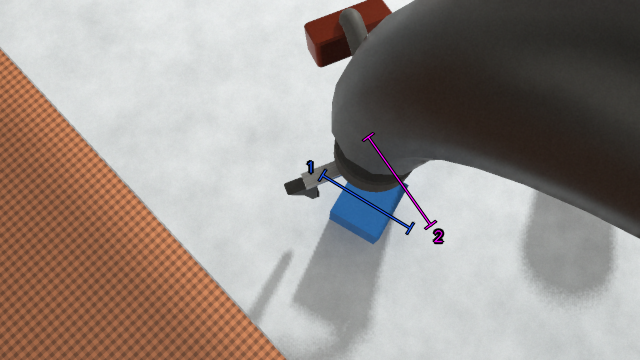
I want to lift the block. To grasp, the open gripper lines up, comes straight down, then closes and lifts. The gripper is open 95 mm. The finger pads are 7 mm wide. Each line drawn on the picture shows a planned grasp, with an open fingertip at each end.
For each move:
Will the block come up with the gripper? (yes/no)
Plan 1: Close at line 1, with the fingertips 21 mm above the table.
yes
